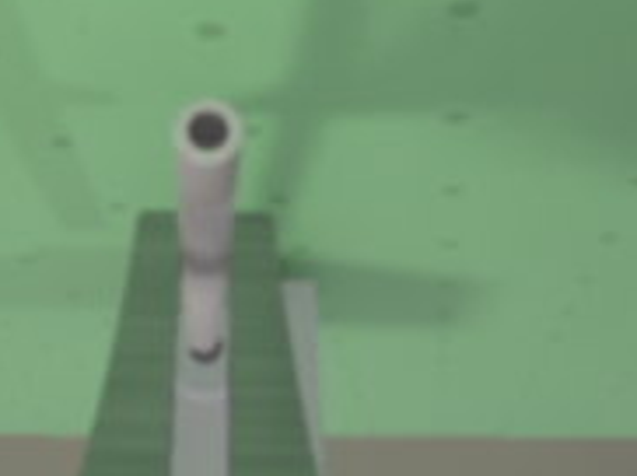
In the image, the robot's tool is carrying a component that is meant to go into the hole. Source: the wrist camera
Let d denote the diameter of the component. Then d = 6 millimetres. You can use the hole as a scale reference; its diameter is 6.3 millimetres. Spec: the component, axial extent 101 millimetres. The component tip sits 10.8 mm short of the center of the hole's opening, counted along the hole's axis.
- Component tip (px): (202, 334)
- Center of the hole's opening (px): (206, 346)
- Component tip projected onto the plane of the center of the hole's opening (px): (206, 346)
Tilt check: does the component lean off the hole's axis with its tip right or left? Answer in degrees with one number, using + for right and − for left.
-3.8
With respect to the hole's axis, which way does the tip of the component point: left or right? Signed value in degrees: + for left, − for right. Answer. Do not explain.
3.8
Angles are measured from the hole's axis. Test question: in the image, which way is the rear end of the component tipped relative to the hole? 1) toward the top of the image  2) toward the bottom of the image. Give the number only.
2
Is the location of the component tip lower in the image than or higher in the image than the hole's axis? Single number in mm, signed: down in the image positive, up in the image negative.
-0.1
